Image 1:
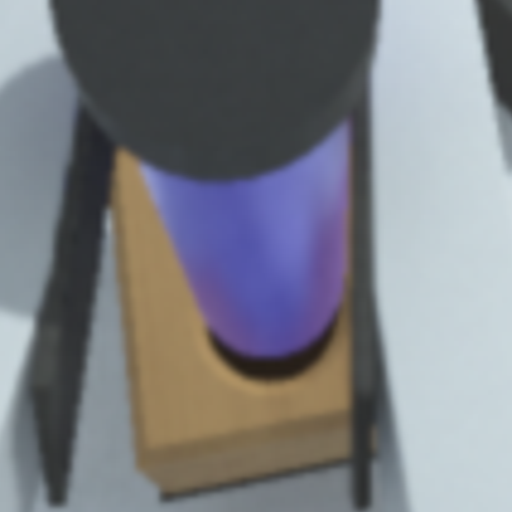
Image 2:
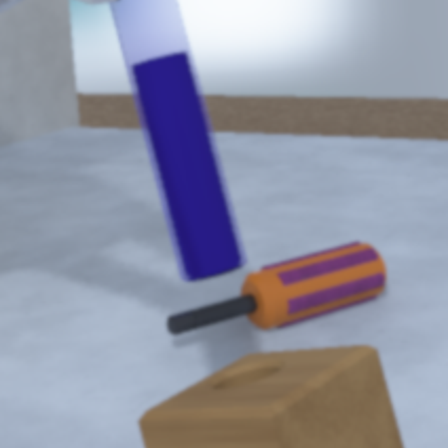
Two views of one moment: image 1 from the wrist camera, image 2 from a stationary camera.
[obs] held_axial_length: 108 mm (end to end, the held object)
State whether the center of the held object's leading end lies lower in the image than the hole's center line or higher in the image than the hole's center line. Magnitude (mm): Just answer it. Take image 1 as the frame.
0.8 mm lower
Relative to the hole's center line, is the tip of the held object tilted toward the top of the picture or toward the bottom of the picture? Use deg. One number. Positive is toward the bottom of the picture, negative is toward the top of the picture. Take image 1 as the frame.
0
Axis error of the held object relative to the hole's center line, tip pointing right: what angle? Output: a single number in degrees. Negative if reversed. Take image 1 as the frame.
0
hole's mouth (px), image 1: [270, 304]
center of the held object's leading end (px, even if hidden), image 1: [268, 273]
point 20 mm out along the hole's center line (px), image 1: [265, 278]
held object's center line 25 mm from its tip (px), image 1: [261, 231]
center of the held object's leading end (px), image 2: [215, 272]
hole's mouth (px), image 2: [245, 374]
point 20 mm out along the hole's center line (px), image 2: [226, 300]
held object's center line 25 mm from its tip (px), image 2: [191, 182]
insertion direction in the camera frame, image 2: [0.26, 0.96, -0.07]
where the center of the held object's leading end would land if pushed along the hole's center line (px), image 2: [242, 374]
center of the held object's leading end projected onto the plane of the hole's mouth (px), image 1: [275, 310]
